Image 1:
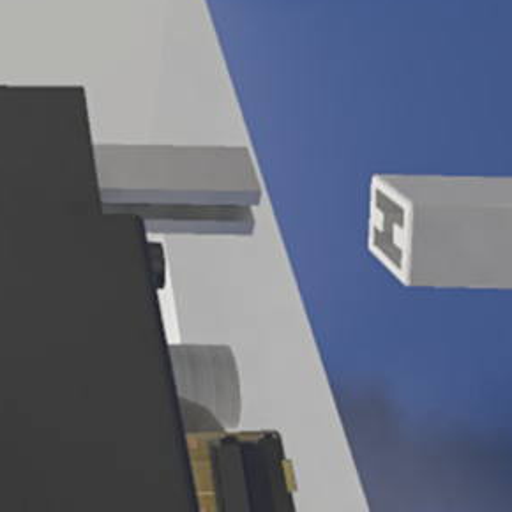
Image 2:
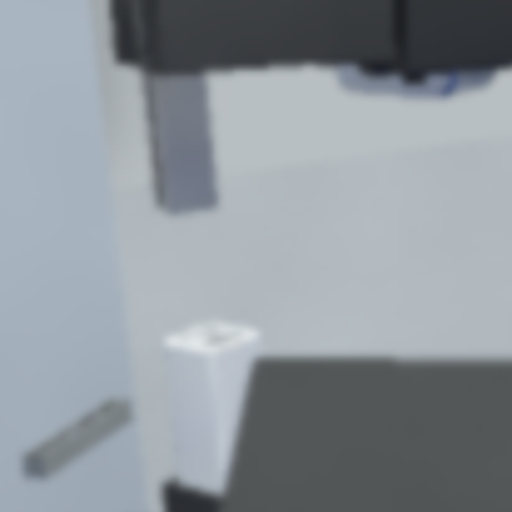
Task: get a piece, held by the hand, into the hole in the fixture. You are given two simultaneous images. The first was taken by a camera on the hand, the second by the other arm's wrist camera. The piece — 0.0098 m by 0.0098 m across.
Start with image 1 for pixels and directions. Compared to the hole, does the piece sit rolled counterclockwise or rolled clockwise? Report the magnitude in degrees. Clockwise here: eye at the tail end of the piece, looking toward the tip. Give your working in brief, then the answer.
Across its tip, its midline runs from (242, 168) to (257, 213)
Matched to the hole, that would run from (241, 179) to (258, 201)
So it's rolled about 26° clockwise
Final answer: Clockwise, 26 degrees
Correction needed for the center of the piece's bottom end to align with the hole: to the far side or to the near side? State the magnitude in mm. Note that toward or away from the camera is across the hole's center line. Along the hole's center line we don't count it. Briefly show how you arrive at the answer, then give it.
Image 1: tip at (249, 190), hole at (388, 227)
Image 2: tip at (186, 207), hole at (211, 336)
Let g be the gap along the axis, d the offset away from image 1's camera, and s the offset downward in image 1
s ≈ -5.3 mm
In image 1 it looks 19.5 mm out along the axis: 0.91 g + 0.41 d + 0.01 s = 19.5
In image 2 it looks 25.1 mm out along the axis: 0.96 g - 0.26 d - 0.12 s = 25.1
Solving: g = 24.0 mm, d = -5.5 mm
Final answer: Far side, 5.5 mm
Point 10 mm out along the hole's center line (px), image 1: (326, 226)
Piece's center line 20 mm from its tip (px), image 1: (125, 188)
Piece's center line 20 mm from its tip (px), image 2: (176, 103)
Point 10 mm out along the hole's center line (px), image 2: (206, 286)
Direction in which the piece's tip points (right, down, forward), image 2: [0.05, 0.95, 0.31]
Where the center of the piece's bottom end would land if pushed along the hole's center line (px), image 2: (198, 326)
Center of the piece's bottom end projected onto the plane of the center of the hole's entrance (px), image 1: (400, 193)
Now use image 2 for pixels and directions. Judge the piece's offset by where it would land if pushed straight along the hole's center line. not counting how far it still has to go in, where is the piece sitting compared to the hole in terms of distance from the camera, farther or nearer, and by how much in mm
farther, 7.5 mm
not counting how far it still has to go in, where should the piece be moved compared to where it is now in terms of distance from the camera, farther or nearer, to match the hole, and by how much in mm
nearer, 7.5 mm
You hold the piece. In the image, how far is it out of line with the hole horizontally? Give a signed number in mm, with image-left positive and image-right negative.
+2.3 mm
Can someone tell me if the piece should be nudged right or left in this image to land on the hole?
It should be nudged right.
